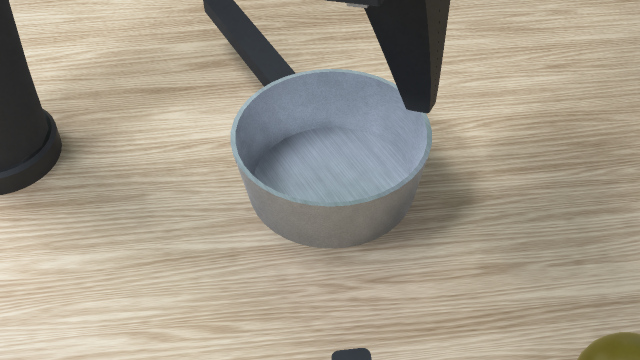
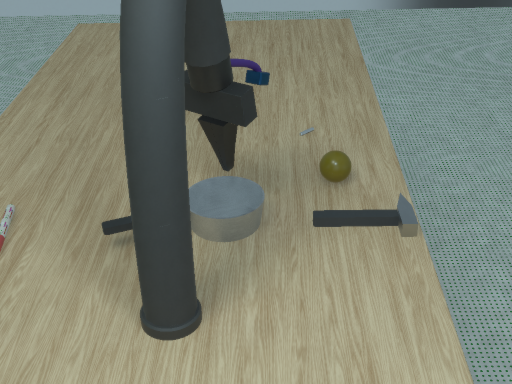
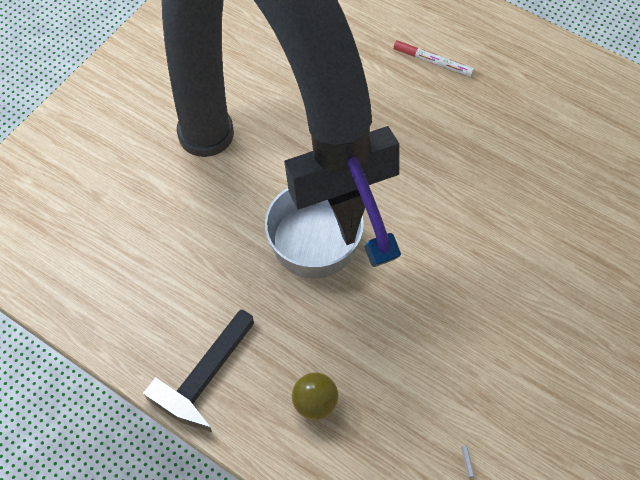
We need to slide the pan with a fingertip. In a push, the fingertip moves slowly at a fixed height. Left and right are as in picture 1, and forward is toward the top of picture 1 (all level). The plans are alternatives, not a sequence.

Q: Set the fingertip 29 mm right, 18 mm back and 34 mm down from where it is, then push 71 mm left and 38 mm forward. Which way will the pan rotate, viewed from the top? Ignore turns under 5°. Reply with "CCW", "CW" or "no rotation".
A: CCW

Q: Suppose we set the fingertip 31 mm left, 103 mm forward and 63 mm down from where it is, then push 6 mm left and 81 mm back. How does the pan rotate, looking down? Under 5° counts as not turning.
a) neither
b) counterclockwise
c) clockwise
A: c

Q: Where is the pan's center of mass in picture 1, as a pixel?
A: (324, 156)
